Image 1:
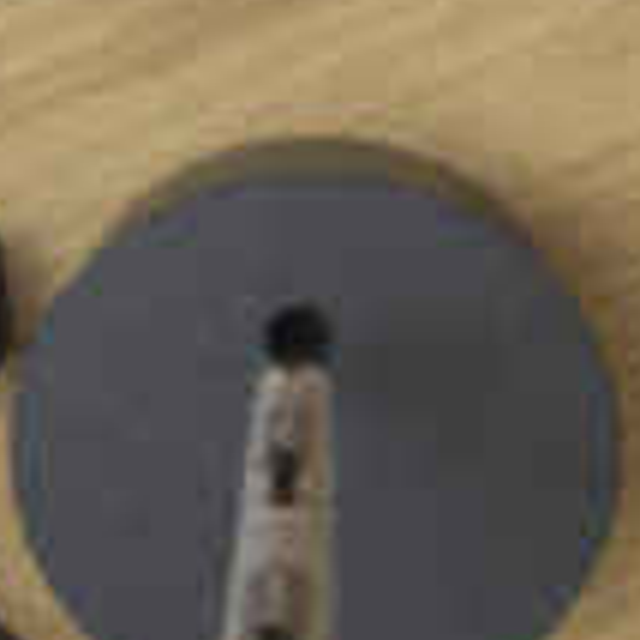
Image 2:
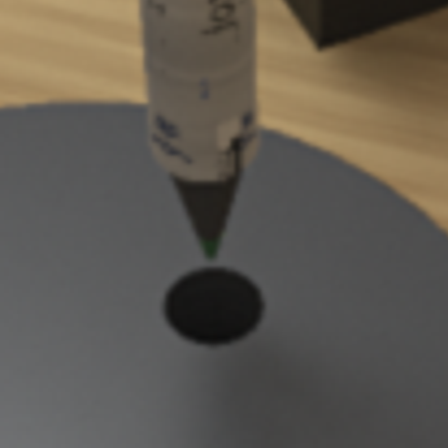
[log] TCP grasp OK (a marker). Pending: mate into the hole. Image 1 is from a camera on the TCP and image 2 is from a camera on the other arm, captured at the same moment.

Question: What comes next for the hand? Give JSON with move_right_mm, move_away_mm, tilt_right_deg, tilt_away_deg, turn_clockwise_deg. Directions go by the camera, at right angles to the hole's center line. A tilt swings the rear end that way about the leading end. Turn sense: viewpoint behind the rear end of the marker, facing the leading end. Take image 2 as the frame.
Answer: {"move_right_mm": 0.0, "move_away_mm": 0.0, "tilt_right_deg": 0, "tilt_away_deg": 0, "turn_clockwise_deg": 0}
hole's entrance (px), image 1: (298,338)
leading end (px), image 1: (296,355)
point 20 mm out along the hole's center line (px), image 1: (295,376)
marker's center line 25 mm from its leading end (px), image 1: (293,407)
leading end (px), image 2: (210,257)
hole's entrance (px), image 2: (213,306)
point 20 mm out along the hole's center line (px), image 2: (207,193)
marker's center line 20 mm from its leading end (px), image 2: (204,138)
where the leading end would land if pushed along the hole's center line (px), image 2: (213,306)
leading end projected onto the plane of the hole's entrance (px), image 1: (298,339)

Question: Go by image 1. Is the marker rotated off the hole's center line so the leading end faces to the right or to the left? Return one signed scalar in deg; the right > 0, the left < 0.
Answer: 0
